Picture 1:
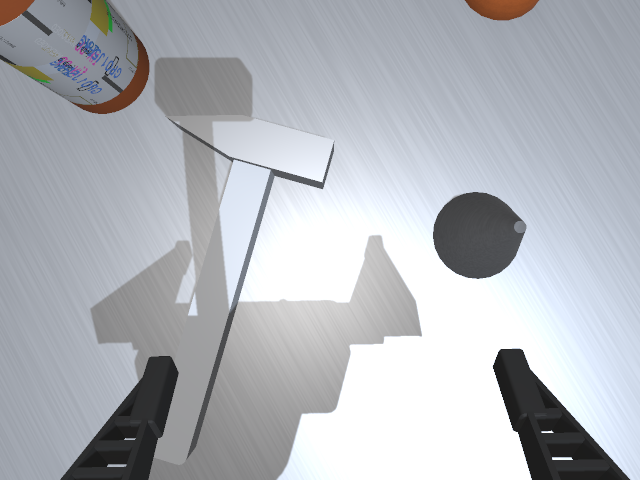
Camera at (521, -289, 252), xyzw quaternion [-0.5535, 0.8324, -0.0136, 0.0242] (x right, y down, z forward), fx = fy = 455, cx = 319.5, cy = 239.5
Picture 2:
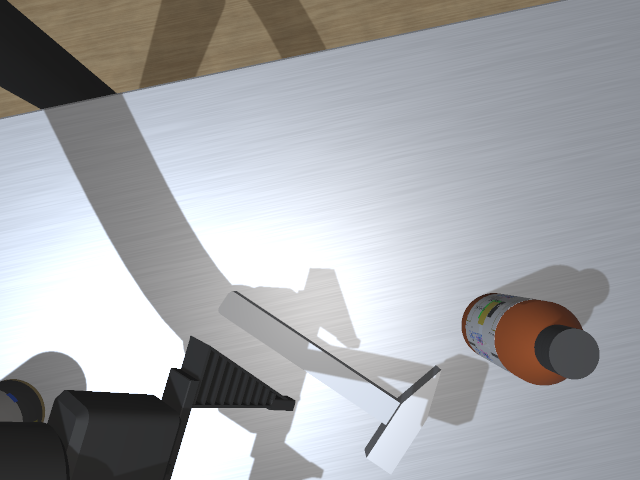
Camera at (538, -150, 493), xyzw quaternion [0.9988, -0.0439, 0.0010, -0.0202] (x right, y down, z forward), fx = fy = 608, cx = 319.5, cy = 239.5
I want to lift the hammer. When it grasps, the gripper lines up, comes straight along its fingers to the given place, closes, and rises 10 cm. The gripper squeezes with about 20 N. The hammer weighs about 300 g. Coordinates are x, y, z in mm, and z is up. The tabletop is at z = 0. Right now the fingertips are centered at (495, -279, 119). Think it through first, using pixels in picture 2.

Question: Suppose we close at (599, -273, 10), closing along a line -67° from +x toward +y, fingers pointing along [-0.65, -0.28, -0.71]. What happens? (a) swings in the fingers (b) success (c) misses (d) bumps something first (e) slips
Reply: Open fingertips: (381, 361) and (437, 465)
Their height above the table: 10 mm
Way in: a finger hits the bottle at (546, 305).
Answer: d
